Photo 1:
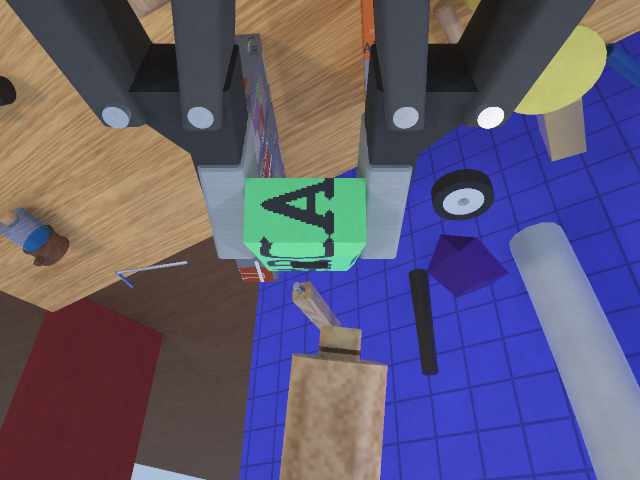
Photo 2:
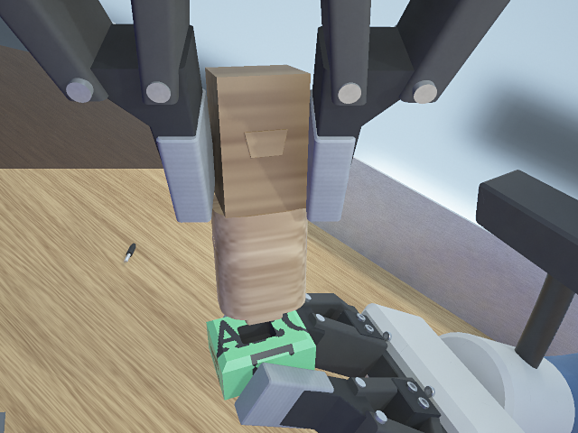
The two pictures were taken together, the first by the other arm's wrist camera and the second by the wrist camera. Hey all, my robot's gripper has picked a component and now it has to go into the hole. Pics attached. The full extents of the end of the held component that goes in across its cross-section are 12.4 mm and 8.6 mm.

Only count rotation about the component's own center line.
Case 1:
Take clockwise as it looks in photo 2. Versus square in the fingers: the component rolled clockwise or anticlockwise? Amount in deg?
Anticlockwise, 15°

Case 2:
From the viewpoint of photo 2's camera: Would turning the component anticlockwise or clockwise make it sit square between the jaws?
Clockwise
